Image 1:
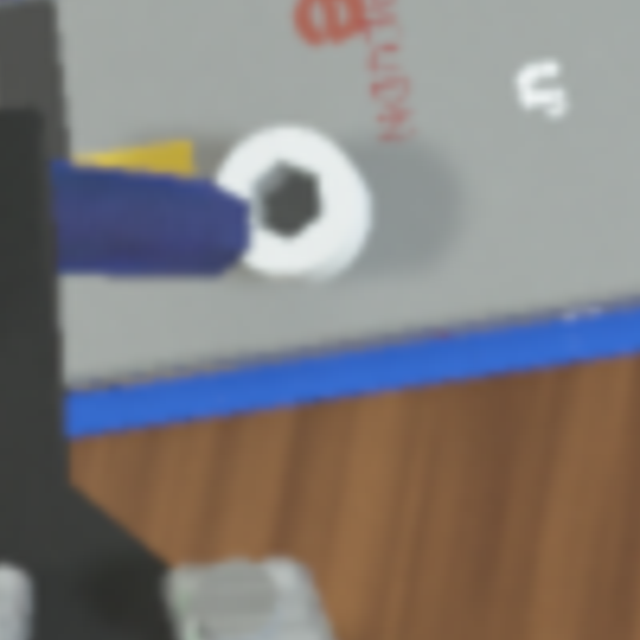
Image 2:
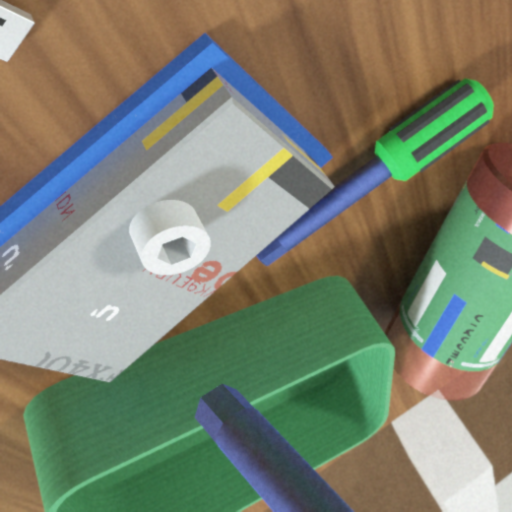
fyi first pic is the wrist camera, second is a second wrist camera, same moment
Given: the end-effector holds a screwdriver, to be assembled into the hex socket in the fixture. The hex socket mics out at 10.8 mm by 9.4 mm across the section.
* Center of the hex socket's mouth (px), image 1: (285, 199)
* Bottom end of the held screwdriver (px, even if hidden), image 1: (215, 229)
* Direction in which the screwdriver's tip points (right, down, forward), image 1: [0.43, 0.19, 0.88]
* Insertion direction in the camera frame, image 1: [0.18, 0.30, 0.94]
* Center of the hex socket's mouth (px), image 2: (176, 250)
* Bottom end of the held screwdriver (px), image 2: (214, 401)
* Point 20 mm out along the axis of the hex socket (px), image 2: (200, 300)
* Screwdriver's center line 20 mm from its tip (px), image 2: (265, 457)
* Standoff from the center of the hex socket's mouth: 56.2 mm
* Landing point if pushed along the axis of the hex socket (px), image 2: (142, 236)
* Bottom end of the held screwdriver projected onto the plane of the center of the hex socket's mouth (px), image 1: (303, 292)
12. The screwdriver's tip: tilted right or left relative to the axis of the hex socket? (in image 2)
Left
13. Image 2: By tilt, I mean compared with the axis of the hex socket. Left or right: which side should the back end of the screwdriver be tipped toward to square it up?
Left
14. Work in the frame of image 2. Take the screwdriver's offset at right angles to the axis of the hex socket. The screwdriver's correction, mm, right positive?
6.3 mm
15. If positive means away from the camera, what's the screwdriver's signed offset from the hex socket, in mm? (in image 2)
-10.0 mm
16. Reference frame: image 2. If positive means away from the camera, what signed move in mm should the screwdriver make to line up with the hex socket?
+10.0 mm
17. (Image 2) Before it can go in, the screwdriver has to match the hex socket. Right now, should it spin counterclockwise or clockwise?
counterclockwise
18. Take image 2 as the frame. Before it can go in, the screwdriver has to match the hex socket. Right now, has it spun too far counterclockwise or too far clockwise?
clockwise
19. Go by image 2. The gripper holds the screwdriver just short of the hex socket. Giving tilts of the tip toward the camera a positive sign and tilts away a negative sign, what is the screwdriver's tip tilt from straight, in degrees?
-11°
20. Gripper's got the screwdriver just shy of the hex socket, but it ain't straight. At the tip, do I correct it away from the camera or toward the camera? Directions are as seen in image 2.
Toward
